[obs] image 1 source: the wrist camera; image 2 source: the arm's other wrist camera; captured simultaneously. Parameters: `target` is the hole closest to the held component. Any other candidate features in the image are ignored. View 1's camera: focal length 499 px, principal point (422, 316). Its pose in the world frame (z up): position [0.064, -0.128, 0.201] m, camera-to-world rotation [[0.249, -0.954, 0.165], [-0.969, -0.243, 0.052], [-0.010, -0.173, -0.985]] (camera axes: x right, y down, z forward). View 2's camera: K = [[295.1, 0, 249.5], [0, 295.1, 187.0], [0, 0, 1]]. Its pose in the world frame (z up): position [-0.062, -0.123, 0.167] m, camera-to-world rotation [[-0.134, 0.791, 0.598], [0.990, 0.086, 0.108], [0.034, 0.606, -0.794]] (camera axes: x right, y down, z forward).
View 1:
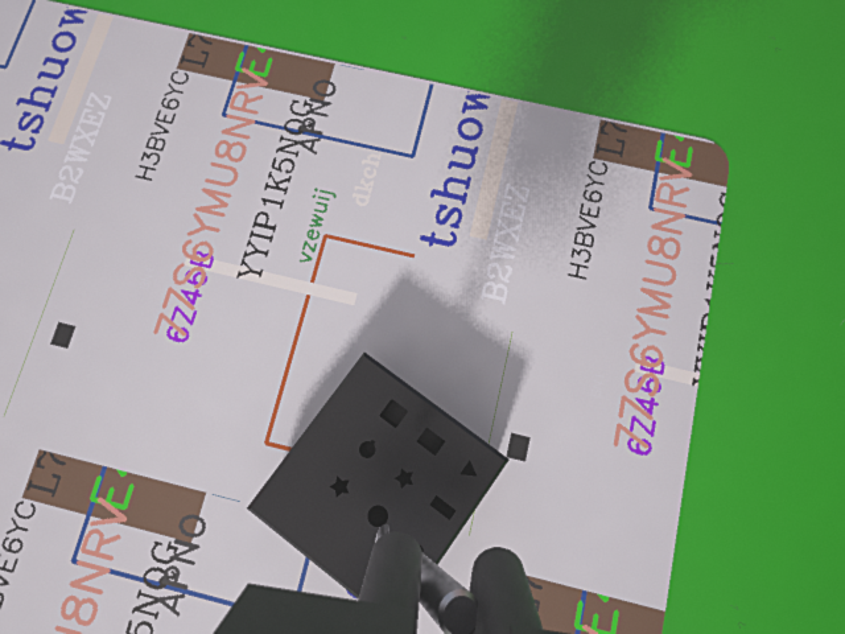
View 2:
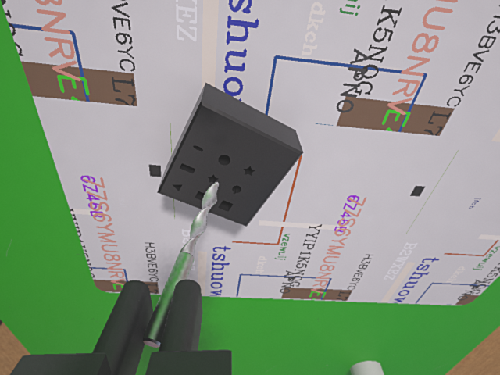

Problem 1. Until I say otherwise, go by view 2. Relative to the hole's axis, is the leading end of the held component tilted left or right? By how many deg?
right, 12°

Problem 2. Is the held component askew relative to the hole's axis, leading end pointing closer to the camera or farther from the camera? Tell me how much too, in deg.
closer, 8°

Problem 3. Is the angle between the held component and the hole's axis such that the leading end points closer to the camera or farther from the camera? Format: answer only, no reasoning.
closer
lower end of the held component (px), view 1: (382, 535)
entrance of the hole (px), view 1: (377, 516)
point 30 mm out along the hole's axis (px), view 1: (366, 540)
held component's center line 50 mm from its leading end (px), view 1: (423, 578)
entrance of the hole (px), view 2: (224, 160)
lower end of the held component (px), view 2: (215, 186)
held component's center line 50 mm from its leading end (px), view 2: (177, 278)
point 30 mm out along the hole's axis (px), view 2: (222, 194)
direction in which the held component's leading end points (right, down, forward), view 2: [0.20, -0.68, 0.70]
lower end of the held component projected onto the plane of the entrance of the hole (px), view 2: (217, 160)
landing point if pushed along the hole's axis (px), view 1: (388, 517)

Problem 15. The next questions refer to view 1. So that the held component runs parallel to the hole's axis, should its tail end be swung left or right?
left

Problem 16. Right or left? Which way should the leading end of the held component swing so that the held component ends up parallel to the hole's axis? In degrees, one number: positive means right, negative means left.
14
